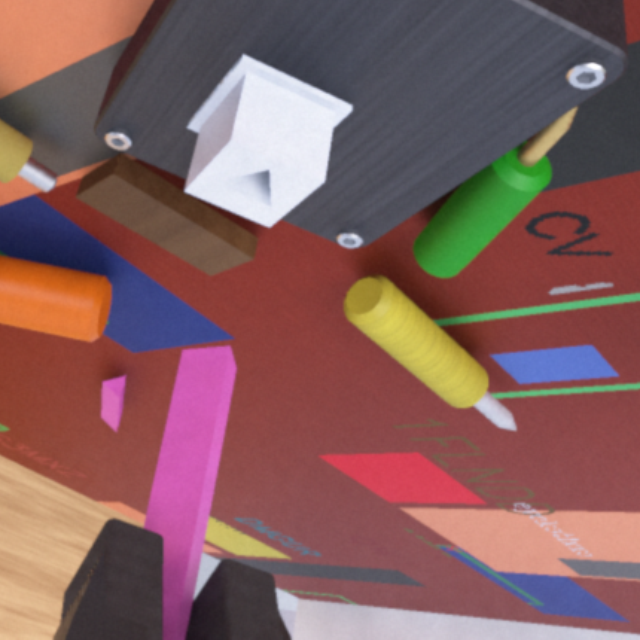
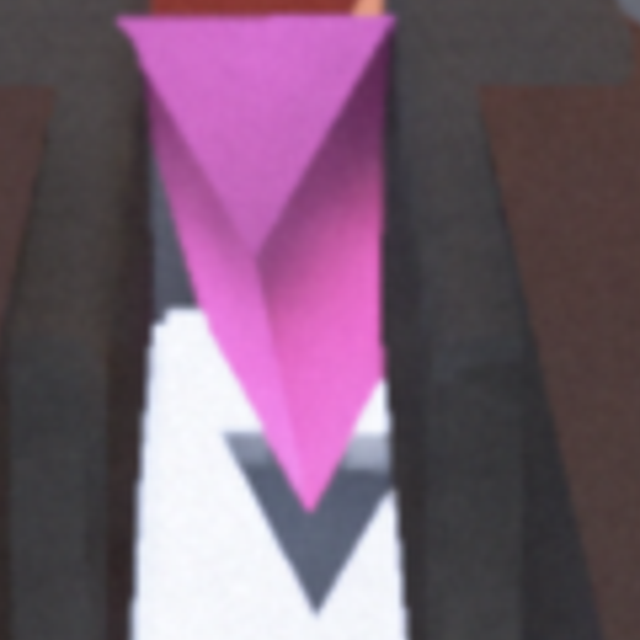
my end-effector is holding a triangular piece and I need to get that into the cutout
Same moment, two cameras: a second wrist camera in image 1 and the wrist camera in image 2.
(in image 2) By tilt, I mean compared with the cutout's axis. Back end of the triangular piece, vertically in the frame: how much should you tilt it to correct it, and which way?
2°, down
